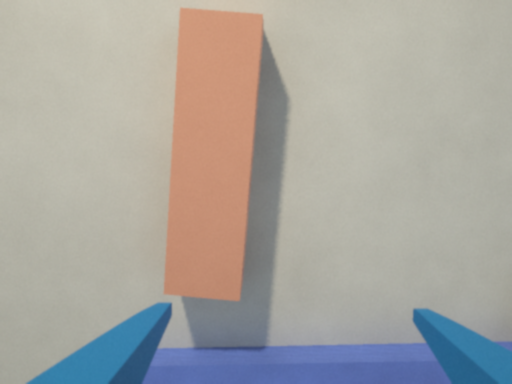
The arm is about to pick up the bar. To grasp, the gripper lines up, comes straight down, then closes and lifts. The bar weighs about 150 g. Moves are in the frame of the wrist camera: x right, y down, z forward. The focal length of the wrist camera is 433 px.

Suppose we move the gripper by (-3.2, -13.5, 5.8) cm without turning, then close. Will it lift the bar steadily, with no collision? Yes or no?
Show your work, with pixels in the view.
Open fingertips: (131, 16) and (308, 17)
Their height above the table: 1.5 cm
Way in: clear.
The fingers overlap it by 1.4 cm from their tips.
Width at the pads: 3.9 cm
Once gripped, the pads press on it head-on.
Weight: about 150 g
Center of mass: (214, 158), 7.2 cm horizontally from the middle of where it's gripped
The pads can hold that.
Answer: Yes

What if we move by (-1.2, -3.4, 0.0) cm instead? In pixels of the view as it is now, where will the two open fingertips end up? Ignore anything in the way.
(139, 220) and (380, 224)
